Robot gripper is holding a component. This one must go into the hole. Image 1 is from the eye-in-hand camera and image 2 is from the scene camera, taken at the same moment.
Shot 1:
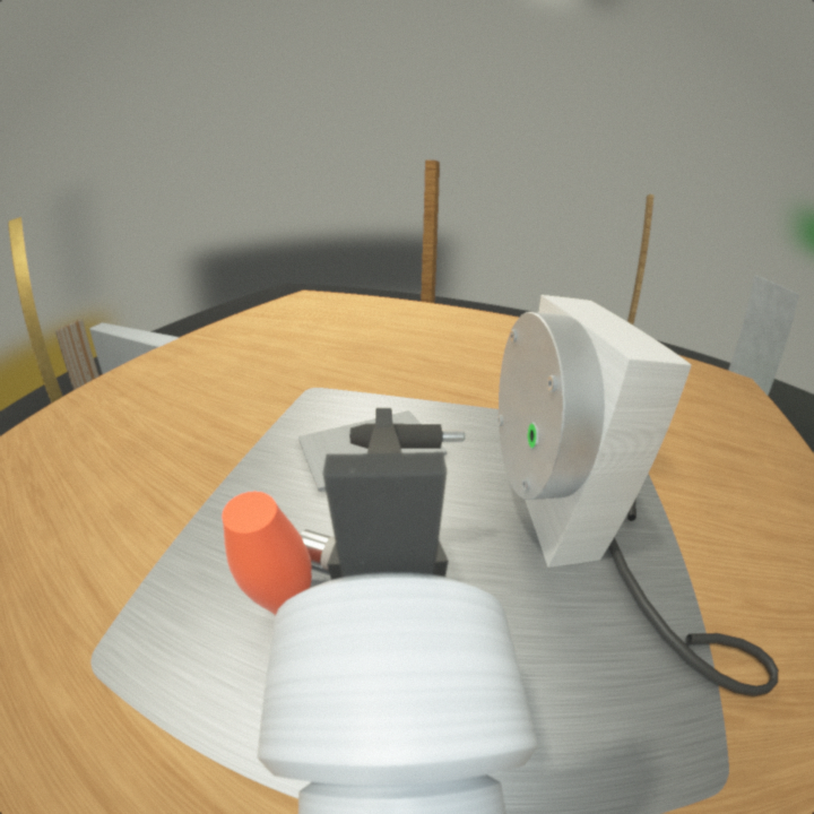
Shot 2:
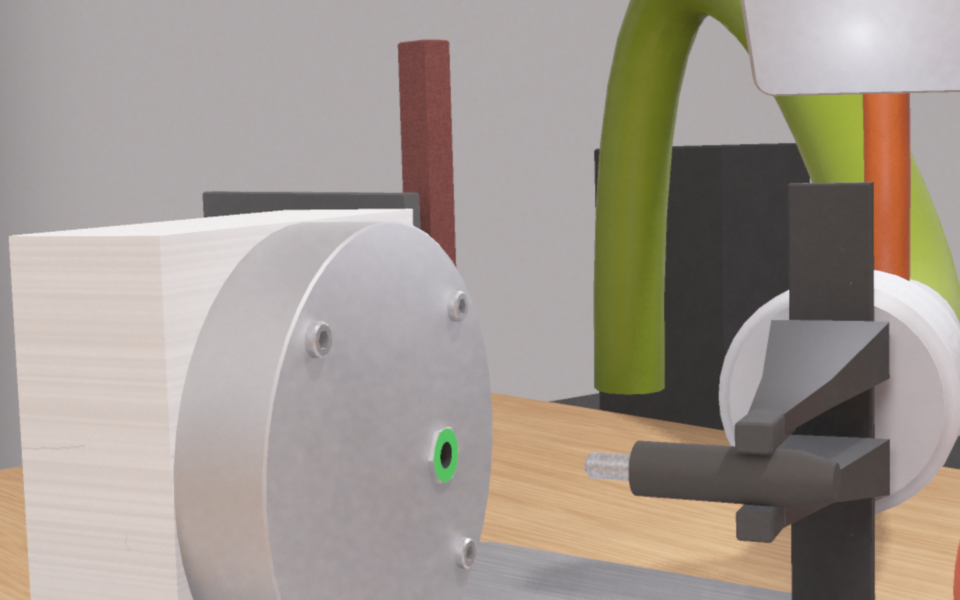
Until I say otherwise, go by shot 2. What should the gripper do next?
It's lined up and straight, so guide it straight in.
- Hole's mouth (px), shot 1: (531,435)
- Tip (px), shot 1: (464,436)
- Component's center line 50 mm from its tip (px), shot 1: (354,435)
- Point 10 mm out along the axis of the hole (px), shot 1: (512,435)
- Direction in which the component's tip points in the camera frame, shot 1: [1.00, 0.01, 0.02]
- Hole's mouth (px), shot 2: (446,455)
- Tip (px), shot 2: (587,464)
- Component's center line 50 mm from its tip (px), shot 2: (826,481)
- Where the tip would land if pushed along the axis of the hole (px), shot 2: (446,455)
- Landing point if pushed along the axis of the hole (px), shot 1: (531,436)
